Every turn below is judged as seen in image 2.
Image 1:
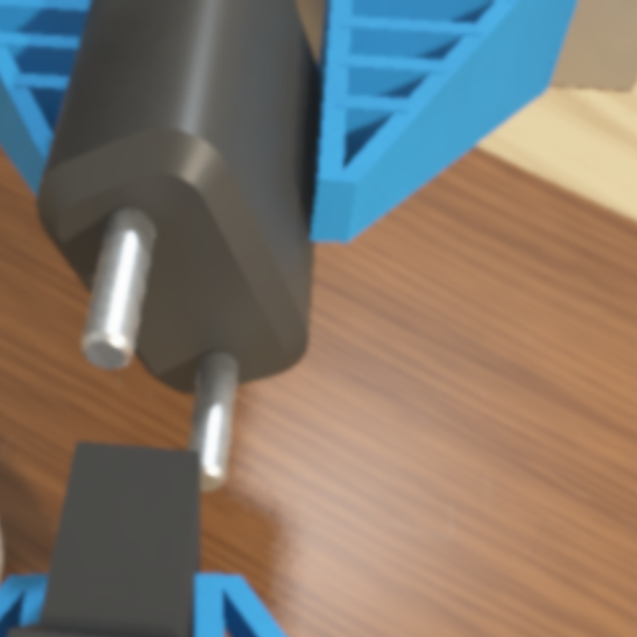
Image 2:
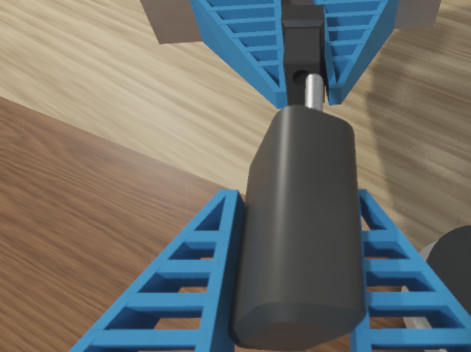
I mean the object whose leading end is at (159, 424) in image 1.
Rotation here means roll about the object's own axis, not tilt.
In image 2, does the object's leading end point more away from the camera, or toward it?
Away
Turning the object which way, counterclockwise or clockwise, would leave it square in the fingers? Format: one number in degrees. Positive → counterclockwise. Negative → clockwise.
26
